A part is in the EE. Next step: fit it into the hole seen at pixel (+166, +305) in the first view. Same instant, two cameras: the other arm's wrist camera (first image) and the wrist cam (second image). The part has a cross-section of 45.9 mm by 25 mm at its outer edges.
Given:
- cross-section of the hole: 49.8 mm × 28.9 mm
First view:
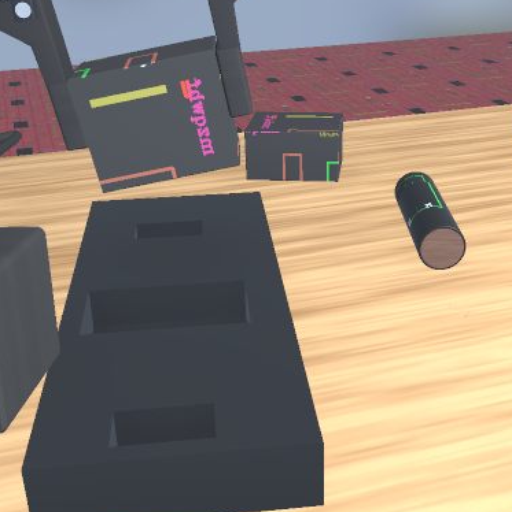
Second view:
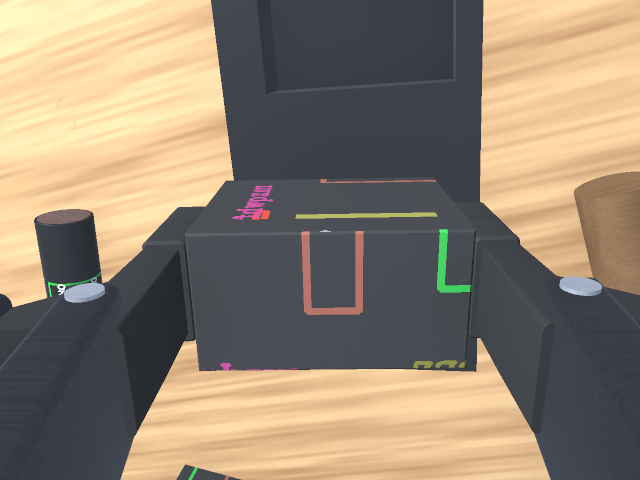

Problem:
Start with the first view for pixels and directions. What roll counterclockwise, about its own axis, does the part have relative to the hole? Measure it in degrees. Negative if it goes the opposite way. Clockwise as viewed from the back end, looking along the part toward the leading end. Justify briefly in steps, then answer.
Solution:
Across its leading end, its midline runs from (108, 180) to (240, 154)
Matched to the hole, that would run from (107, 182) to (240, 152)
So it's rolled about 3° clockwise
Answer: -3
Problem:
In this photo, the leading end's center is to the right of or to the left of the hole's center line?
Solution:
right
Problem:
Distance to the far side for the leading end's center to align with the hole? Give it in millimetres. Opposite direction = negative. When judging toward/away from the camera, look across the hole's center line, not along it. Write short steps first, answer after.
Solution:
Leading end at (174, 167), hole at (166, 305)
Gap along the axis ≈ 30.1 mm
Pushed straight in, it lands at (180, 248)
Its miss has a component of 55.8 px to the far side
Scale that way ≈ 1.27 px/mm
Offset = 55.8 / 1.27 = 43.9 mm
Answer: -43.9
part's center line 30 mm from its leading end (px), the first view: (150, 81)
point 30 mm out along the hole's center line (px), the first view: (158, 215)
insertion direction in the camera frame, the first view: [0.01, 0.90, 0.43]
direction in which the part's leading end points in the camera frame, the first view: [0.18, 0.88, 0.44]
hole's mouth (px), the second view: (354, 29)
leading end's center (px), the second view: (329, 232)
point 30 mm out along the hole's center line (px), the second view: (336, 25)
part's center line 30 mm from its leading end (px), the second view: (330, 284)
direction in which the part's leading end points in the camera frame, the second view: [0.01, -0.33, 0.95]
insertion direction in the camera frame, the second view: [0.18, -0.33, 0.93]
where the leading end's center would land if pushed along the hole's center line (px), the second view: (347, 198)
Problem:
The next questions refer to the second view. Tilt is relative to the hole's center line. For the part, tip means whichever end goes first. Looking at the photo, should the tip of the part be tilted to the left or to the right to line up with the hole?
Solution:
To the right.
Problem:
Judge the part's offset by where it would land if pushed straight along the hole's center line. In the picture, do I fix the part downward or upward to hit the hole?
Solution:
Fix it upward in the picture.
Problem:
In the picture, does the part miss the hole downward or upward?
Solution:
It misses downward in the picture.
